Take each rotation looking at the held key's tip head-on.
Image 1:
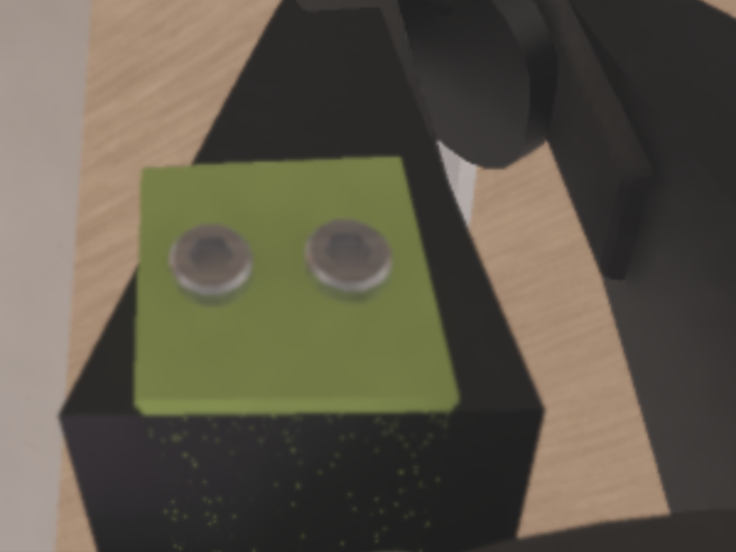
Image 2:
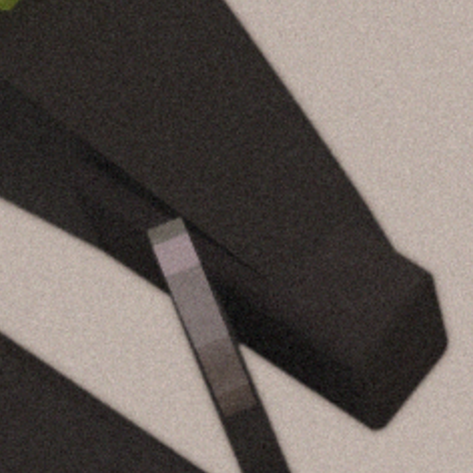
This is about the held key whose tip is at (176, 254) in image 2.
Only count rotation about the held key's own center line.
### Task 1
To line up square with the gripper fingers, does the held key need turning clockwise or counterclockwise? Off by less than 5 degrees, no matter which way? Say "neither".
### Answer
Counterclockwise
